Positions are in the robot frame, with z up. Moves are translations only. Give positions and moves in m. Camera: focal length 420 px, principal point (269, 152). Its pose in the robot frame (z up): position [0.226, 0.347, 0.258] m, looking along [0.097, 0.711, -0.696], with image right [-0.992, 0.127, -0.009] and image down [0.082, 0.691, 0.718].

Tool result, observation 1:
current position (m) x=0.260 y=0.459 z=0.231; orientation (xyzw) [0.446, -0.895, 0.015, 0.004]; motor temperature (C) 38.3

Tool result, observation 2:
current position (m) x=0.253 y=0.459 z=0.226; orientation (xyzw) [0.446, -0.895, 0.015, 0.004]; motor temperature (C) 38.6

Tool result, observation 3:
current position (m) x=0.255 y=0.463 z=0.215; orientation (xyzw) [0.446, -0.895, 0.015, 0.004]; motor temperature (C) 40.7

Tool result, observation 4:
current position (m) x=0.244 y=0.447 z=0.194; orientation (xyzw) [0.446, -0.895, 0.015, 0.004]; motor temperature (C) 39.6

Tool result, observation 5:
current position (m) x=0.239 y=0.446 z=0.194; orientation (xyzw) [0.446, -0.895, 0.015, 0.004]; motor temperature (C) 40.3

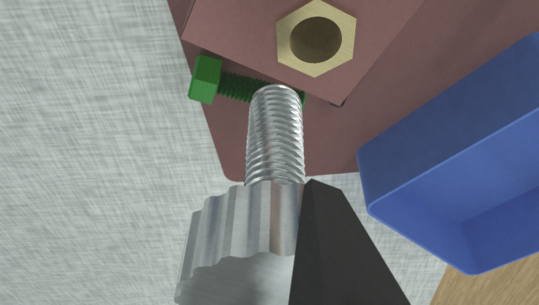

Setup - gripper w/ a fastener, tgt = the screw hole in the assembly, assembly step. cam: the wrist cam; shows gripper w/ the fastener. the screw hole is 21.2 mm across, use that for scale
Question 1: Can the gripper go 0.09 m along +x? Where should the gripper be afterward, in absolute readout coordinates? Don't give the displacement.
x=0.329 y=0.446 z=0.194
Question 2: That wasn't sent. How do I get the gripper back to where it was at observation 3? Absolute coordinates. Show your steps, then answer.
Now at x=0.239 y=0.446 z=0.194
Move by x=0.016 y=0.017 z=0.021
x: 0.239 + 0.016 = 0.255
y: 0.446 + 0.017 = 0.463
z: 0.194 + 0.021 = 0.215
Answer: x=0.255 y=0.463 z=0.215
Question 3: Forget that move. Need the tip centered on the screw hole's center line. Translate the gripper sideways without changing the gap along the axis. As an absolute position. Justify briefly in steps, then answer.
Now at x=0.239 y=0.446 z=0.194
Move by x=-0.017 y=-0.011 z=0.000
x: 0.239 - 0.017 = 0.222
y: 0.446 - 0.011 = 0.435
z: 0.194 + 0.000 = 0.194
Answer: x=0.222 y=0.435 z=0.194
